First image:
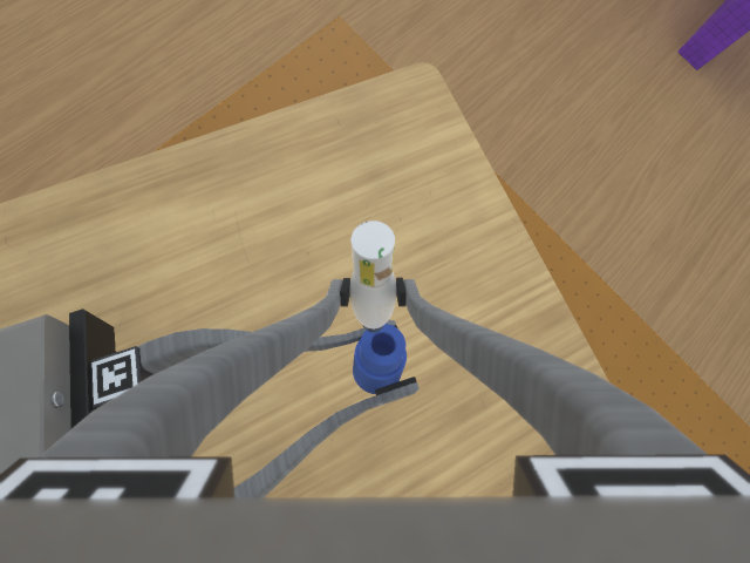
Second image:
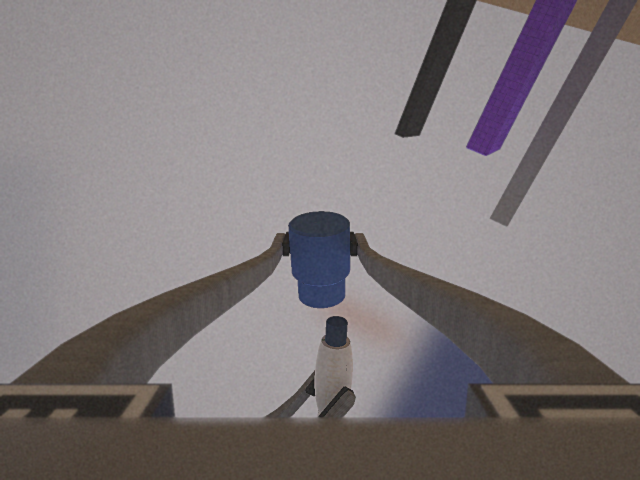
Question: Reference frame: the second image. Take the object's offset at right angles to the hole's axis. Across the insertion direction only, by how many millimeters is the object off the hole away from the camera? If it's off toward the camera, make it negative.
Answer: -2.5 mm
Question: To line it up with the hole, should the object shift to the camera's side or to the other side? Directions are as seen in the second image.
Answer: the other side
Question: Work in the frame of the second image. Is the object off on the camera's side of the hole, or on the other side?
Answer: the camera's side
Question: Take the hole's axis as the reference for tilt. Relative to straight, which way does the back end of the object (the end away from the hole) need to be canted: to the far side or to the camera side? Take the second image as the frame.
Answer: Far side
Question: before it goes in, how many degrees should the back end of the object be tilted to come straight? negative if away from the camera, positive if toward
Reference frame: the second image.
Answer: -6°
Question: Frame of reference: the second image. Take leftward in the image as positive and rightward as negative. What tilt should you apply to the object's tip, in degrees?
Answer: 4°
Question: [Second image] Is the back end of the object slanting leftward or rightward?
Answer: It slants leftward.
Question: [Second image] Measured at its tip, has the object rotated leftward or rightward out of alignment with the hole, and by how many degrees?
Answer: Rightward, 4°
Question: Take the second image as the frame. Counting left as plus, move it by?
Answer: 4.4 mm
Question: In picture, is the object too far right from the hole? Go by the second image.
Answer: Yes
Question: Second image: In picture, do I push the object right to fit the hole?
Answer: No
